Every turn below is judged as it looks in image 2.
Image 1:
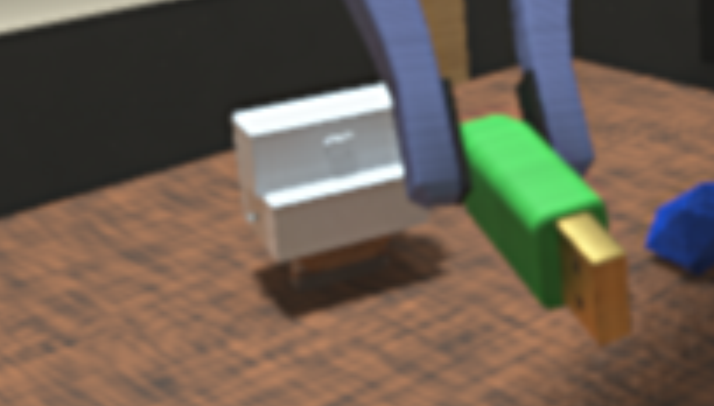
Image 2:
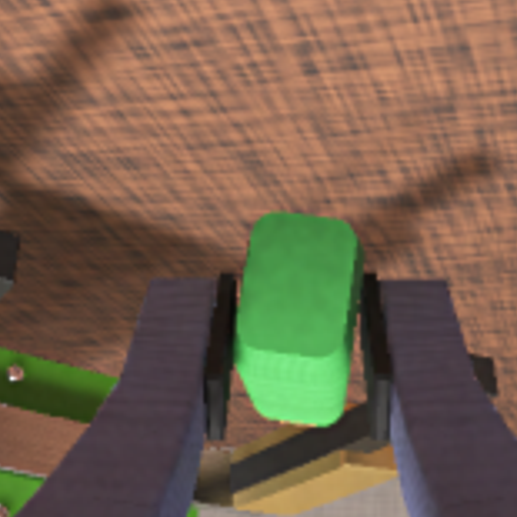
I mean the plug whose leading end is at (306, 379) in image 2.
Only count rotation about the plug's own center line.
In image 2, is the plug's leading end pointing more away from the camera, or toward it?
Away
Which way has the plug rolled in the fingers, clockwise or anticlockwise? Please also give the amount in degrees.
8° clockwise
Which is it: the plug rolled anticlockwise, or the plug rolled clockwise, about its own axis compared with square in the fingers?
Clockwise
